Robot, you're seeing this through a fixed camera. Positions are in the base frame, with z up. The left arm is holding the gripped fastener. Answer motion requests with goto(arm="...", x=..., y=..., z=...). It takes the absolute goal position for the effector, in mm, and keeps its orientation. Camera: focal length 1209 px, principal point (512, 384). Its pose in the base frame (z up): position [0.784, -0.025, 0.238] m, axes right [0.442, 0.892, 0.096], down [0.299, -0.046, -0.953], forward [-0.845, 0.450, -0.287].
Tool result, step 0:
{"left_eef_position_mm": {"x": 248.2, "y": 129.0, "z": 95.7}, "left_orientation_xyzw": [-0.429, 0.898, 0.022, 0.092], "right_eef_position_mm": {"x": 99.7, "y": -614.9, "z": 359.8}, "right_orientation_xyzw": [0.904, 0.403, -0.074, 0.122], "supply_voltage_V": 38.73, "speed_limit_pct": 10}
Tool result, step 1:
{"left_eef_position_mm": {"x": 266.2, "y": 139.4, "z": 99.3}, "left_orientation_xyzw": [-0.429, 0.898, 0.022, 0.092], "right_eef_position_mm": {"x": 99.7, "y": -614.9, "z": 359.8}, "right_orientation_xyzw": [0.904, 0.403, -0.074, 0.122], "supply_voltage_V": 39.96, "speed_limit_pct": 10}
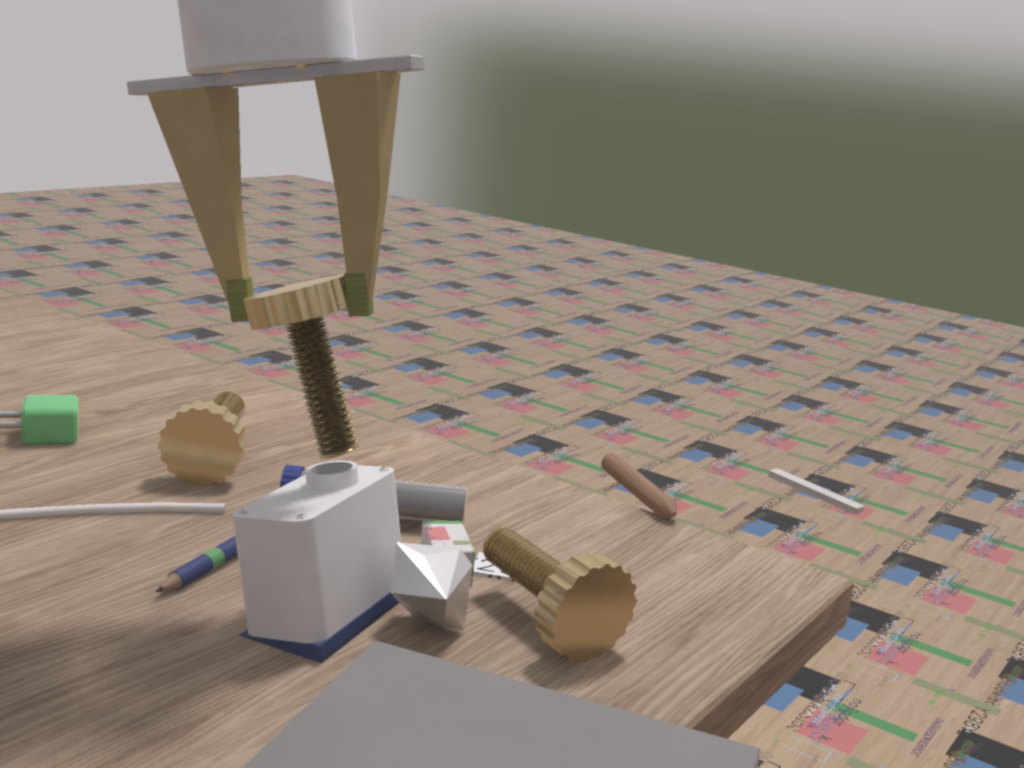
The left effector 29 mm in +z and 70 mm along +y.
goto(arm="left", x=266.2, y=209.4, z=128.3)

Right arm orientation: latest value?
[0.904, 0.403, -0.074, 0.122]
